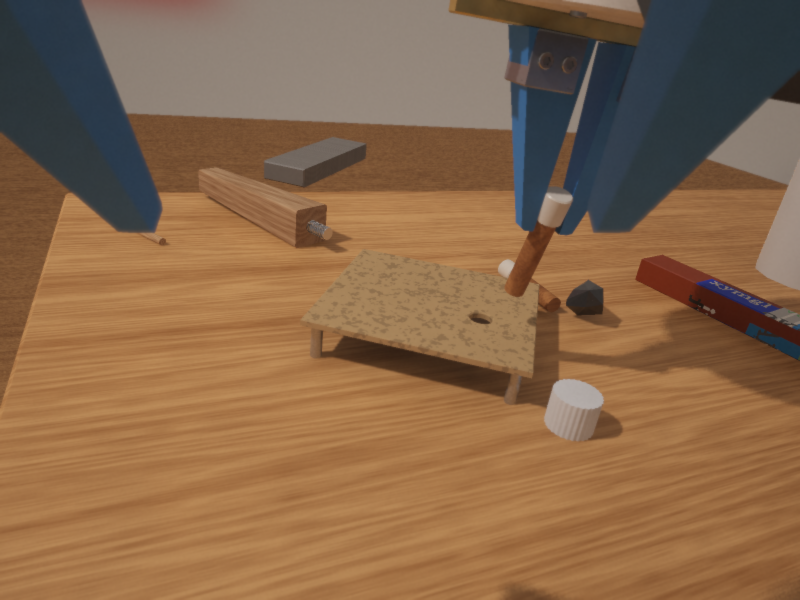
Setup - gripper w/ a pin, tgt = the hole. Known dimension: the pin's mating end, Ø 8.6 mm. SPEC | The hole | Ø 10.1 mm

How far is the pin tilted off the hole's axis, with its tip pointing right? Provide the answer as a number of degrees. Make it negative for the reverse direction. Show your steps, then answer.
Tip at x=514, y=289
30 mm back along its center line: x=540, y=233
If it were straight, that would be at x=529, y=221
The difference has a component of 12.9 px right
At about 2.62 px/mm, that's 12.9 / 2.62 = 4.9 mm
Its upper end leans asin(4.9 / 30) = 9° that way, so its tip points left
Final answer: -9
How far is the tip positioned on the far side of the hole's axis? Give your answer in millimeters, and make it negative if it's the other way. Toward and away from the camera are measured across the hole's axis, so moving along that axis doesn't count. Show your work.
Tip at x=514, y=289, hole at x=481, y=317
Gap along the axis ≈ 16.4 mm
Pushed straight in, it lands at x=506, y=323
Its miss has a component of 0.6 px to the near side
Scale that way ≈ 1.05 px/mm
Offset = 0.6 / 1.05 = 0.6 mm
Final answer: -0.6
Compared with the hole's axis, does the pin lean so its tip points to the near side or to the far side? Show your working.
If it were straight, the pin would be seen about 66° from end-on
It's seen about 52° from end-on
Its upper end leans 66 - 52 = 14° to the near side, so its tip points to the far side
Final answer: Far side
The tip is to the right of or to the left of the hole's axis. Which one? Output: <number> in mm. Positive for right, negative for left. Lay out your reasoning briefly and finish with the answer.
Tip at x=514, y=289, hole at x=481, y=317
Gap along the axis ≈ 16.4 mm
Pushed straight in, it lands at x=506, y=323
Its miss has a component of 26.0 px right
Scale that way ≈ 2.34 px/mm
Offset = 26.0 / 2.34 = 11.1 mm
Final answer: 11.1
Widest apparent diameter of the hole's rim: 23 px
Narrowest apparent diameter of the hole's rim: 10 px
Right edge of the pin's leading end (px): x=523, y=293
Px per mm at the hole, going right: 2.3
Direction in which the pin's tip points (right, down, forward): [-0.21, 0.71, 0.68]
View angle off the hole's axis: 63 deg
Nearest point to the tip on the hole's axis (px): x=488, y=283
